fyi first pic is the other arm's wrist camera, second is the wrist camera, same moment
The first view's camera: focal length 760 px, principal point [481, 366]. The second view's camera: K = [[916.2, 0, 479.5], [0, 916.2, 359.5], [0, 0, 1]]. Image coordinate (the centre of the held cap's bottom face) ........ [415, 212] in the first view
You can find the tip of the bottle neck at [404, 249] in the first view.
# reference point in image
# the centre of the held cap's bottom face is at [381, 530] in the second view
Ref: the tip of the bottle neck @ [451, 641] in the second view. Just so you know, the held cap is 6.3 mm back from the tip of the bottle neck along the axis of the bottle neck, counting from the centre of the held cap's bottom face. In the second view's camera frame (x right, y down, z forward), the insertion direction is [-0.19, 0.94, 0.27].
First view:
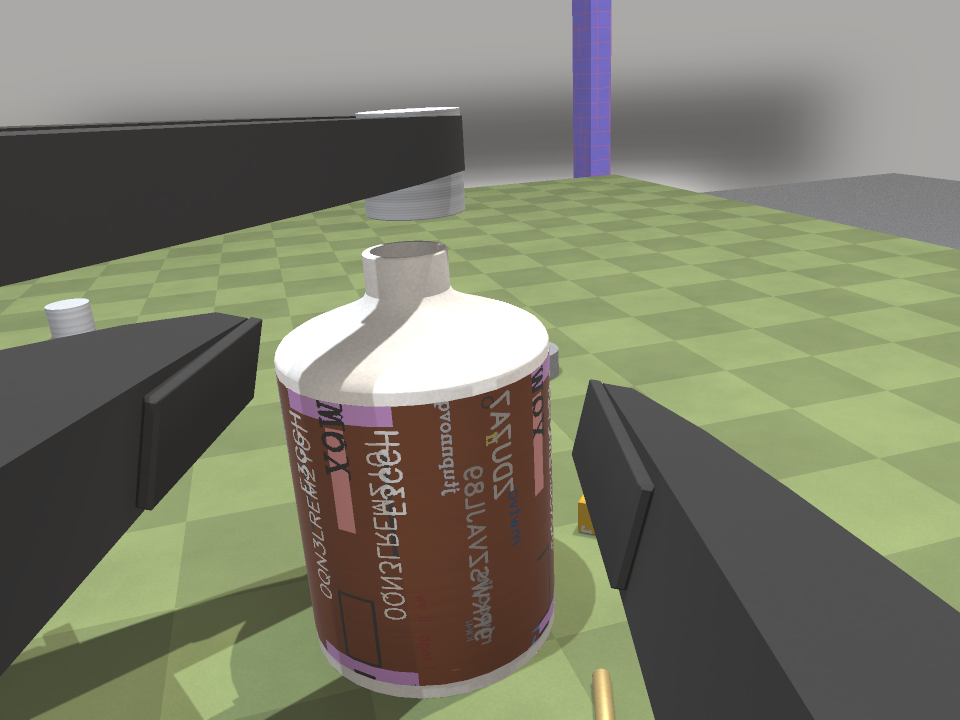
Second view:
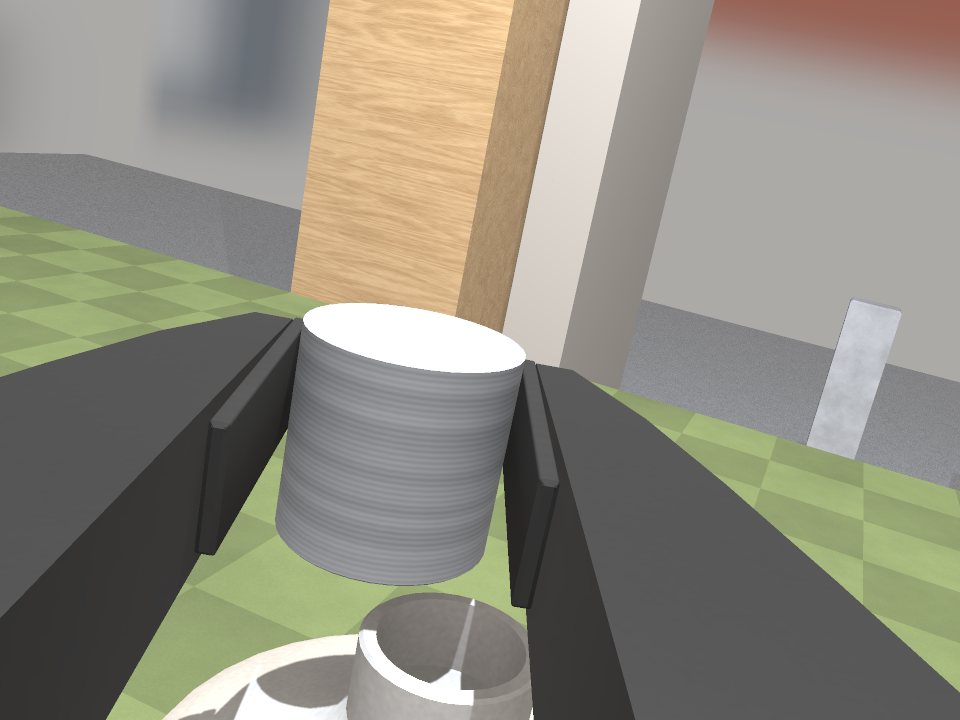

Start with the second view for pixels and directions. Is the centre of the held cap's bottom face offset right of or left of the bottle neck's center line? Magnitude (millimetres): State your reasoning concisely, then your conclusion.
Leading end at [381, 530], bottle neck at [451, 641]
Gap along the axis ≈ 6.3 mm
Pushed straight on, it lands at [373, 576]
Its miss has a component of 88.9 px left
Scale that way ≈ 8.52 px/mm
Offset = 88.9 / 8.52 = 10.4 mm
Final answer: 10.4 mm left
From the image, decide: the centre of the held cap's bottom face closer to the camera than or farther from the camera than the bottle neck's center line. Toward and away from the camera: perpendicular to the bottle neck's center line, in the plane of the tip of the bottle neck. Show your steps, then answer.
The second view: leading end at [381, 530], bottle neck at [451, 641]
The first view: leading end at [415, 212], bottle neck at [404, 249]
Let g be the gap along the axis, d the offset away from the second view's camera, and s the offset to the right in the second view
s ≈ -10.4 mm
In the second view it looks 10.8 mm out along the axis: 0.84 g + 0.54 d + 0.03 s = 10.8
In the first view it looks 3.7 mm across the axis (right is positive): 0.86 d + 0.52 s = 3.7
Solving: g = 6.4 mm, d = 10.6 mm
Final answer: Farther
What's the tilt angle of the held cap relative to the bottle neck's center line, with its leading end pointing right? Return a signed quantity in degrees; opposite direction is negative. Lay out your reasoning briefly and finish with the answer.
Leading end at [381, 530]
20 mm back along its center line: [408, 375]
If it were straight, that would be at [408, 375]
The difference has a component of 0.0 px left
At about 8.71 px/mm, that's 0.0 / 8.71 = 0.0 mm
Its tail end leans asin(0.0 / 20) = 0° that way
Final answer: 0
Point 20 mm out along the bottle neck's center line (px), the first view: [397, 164]
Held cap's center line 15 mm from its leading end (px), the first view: [411, 151]
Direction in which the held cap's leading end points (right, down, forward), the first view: [0.05, 0.93, 0.35]
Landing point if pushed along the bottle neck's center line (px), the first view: [417, 236]
